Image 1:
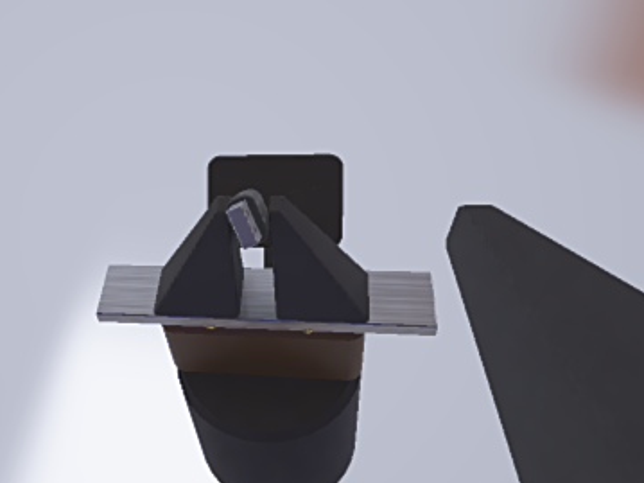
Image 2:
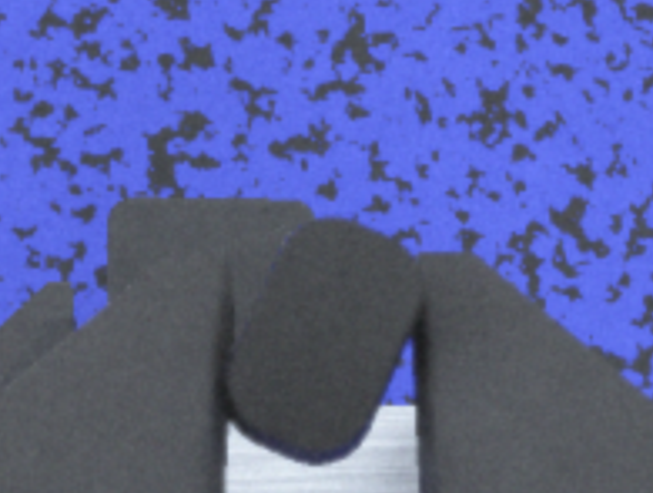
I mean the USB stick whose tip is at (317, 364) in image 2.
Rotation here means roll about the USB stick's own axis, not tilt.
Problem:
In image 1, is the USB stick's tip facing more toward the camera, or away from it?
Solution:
toward
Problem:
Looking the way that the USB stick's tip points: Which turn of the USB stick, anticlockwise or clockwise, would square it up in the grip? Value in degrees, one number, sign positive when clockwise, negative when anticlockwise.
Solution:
-24
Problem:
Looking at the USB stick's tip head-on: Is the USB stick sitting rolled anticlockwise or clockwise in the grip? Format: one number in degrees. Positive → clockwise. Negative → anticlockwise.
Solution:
-24
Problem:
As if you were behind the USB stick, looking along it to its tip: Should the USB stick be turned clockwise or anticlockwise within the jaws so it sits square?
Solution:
anticlockwise
